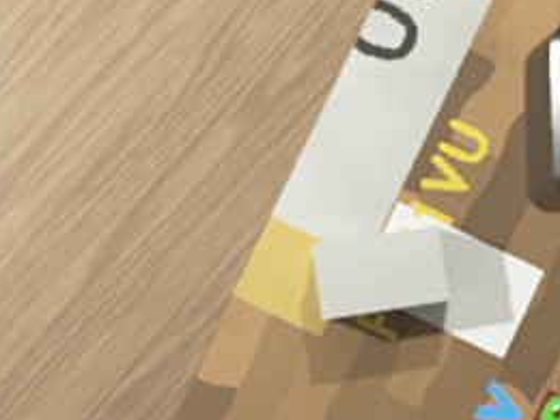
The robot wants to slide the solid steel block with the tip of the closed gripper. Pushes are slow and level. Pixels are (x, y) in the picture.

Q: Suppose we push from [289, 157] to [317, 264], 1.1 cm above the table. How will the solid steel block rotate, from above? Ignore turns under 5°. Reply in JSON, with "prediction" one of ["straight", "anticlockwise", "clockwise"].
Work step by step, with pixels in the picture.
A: In the picture, it goes mostly down.
The center of mass is at [381, 272].
The push's line passes left of the center of mass.
Pushing down, left of the center of mass, turns it counterclockwise.
Answer: {"prediction": "anticlockwise"}
